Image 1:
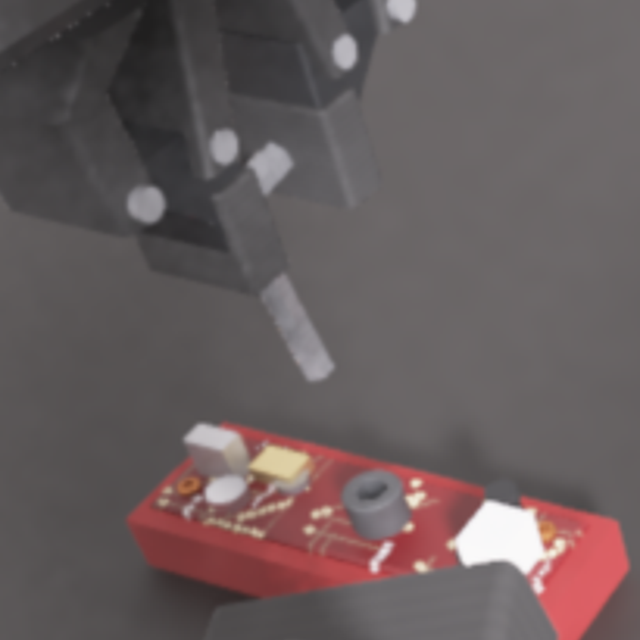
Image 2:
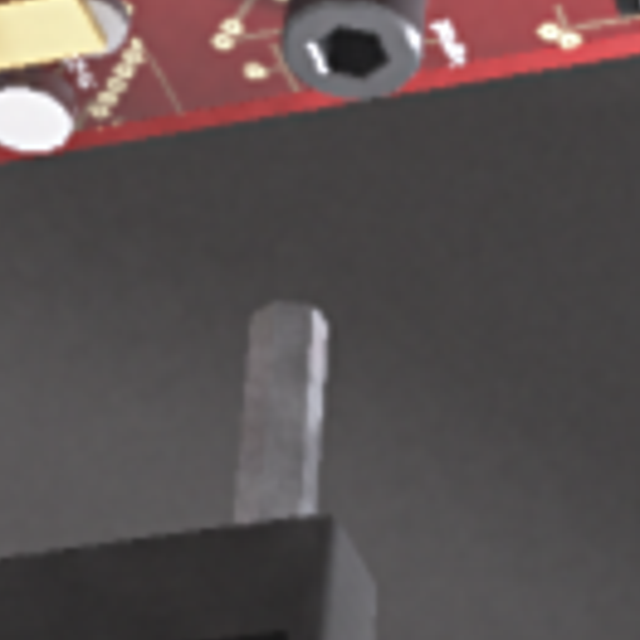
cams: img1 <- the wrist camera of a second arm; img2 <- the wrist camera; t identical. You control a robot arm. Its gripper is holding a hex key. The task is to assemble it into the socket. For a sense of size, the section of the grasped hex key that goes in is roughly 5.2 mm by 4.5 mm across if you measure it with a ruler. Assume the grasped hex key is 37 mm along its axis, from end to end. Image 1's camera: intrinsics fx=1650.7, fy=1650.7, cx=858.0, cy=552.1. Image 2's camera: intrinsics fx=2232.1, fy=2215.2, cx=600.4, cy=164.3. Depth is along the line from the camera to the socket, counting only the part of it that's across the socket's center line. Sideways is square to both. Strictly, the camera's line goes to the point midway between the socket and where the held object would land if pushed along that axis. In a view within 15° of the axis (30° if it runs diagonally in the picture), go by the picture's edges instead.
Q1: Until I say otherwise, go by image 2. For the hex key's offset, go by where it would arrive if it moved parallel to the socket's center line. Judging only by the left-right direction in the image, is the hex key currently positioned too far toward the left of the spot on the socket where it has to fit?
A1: Yes
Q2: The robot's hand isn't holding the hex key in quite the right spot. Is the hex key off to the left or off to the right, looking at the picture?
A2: It's off to the left.
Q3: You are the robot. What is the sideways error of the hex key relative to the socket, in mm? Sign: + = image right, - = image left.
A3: -1.8 mm
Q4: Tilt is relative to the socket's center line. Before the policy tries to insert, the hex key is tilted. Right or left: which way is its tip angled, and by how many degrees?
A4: Left, 3 degrees
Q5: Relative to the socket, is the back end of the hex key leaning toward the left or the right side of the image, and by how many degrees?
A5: Toward the right side, 3 degrees
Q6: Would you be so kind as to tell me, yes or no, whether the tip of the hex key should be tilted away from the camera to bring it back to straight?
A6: Yes
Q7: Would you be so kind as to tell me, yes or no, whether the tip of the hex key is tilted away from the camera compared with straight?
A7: No
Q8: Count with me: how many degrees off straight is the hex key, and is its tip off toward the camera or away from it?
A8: 7 degrees, toward the camera.
